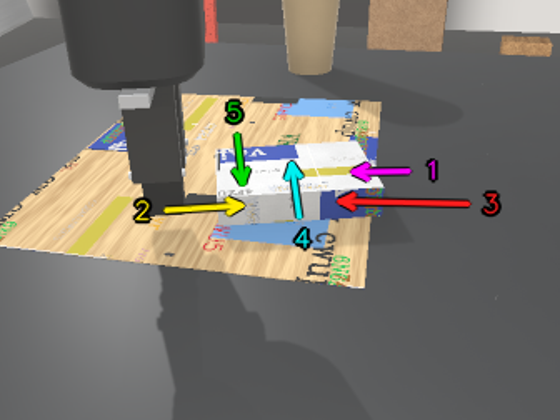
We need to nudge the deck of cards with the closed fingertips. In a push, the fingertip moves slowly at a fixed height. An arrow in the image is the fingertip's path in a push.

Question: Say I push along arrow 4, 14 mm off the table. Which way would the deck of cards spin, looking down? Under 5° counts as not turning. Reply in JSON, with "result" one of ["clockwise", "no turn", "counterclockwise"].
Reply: {"result": "no turn"}

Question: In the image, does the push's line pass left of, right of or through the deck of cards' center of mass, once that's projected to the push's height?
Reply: Through it

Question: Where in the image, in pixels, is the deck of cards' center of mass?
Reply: (292, 180)

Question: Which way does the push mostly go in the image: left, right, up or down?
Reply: up

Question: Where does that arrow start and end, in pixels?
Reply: From (299, 216) to (291, 164)
